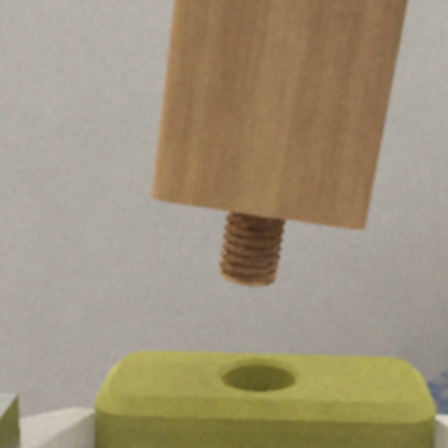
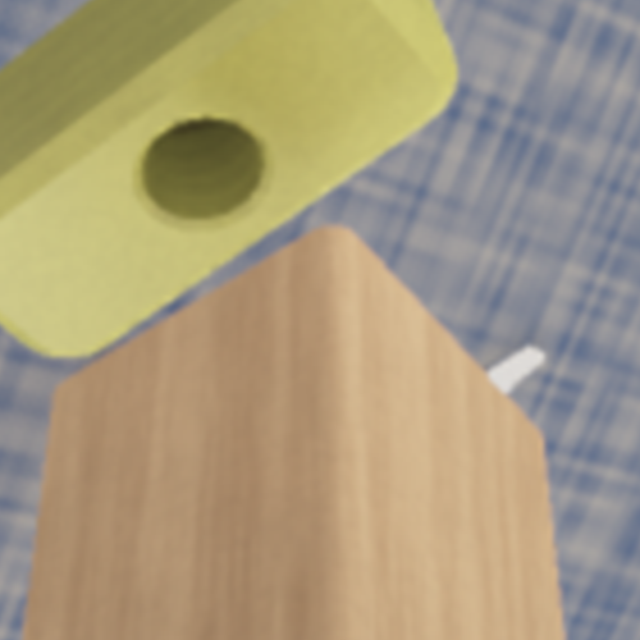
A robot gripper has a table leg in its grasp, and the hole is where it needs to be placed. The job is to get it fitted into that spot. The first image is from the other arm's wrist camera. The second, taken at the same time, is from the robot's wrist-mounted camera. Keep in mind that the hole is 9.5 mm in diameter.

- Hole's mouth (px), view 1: (259, 374)
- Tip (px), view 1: (247, 275)
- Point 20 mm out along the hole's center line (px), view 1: (261, 221)
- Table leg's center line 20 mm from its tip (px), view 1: (269, 129)
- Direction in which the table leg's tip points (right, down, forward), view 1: [-0.15, 0.94, 0.31]
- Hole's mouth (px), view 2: (203, 174)
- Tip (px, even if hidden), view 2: (300, 304)
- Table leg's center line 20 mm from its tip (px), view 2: (299, 499)
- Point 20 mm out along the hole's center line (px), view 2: (238, 345)
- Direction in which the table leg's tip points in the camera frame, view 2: [0.03, -0.69, 0.73]
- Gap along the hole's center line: 0.0111 m
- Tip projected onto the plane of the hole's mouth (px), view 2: (278, 214)
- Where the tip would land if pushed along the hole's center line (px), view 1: (246, 354)

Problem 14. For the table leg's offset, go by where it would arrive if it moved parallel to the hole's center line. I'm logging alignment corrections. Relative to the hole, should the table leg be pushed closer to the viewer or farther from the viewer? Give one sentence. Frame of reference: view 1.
It should be pushed closer to the viewer.

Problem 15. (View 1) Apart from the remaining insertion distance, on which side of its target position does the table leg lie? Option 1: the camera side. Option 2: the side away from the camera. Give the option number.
2

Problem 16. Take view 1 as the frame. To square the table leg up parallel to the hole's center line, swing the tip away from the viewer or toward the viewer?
Toward

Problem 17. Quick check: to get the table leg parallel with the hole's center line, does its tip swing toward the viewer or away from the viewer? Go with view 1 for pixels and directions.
Toward

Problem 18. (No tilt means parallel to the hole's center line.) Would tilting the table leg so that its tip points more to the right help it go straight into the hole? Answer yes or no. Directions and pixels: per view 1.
yes

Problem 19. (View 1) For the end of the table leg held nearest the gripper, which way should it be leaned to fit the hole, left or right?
left
